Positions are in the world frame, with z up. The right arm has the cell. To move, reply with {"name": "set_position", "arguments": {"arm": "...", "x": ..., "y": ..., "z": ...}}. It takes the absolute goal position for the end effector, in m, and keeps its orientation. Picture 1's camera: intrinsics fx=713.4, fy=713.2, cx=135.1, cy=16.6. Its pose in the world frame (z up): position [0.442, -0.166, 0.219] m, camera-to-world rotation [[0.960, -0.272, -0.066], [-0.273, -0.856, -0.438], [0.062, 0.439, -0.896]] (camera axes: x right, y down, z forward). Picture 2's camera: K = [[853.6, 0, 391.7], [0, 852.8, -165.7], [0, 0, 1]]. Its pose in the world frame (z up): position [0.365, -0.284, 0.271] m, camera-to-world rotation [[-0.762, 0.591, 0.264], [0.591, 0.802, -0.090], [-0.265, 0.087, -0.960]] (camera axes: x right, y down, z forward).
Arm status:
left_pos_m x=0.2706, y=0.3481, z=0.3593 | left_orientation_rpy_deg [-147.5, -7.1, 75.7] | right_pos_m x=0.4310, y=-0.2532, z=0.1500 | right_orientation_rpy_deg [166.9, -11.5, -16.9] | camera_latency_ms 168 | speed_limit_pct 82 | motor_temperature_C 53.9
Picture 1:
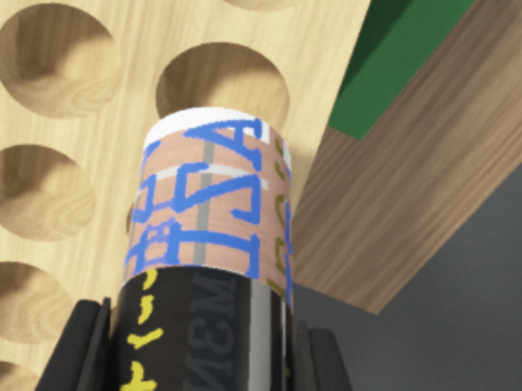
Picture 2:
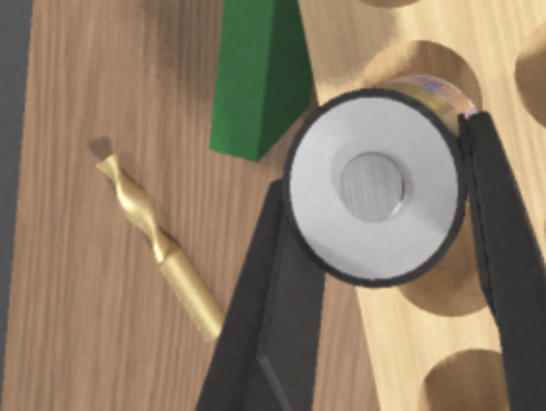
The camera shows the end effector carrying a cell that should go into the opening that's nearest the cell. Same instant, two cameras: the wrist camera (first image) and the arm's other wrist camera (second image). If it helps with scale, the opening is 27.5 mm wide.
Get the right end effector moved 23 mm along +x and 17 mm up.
{"name": "set_position", "arguments": {"arm": "right", "x": 0.4540, "y": -0.2532, "z": 0.1670}}

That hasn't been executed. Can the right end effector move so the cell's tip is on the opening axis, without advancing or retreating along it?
{"name": "set_position", "arguments": {"arm": "right", "x": 0.4310, "y": -0.2543, "z": 0.1501}}

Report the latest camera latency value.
168 ms
